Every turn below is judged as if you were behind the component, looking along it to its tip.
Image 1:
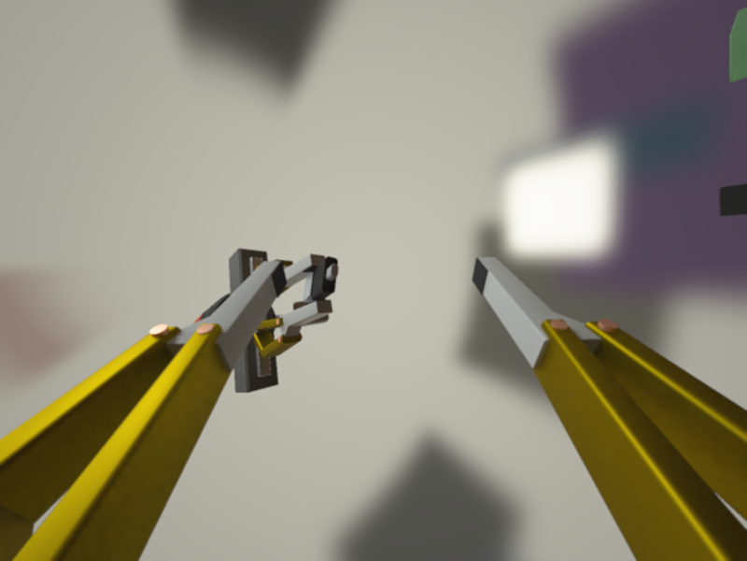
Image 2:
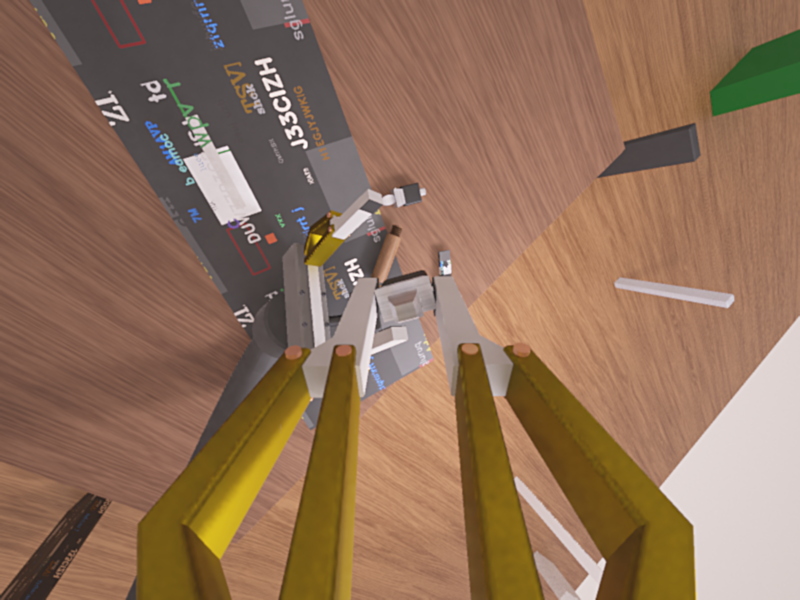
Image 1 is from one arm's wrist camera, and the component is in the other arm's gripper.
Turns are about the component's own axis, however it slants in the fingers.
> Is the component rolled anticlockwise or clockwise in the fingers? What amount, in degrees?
14° anticlockwise
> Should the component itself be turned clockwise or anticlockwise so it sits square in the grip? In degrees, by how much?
14° clockwise
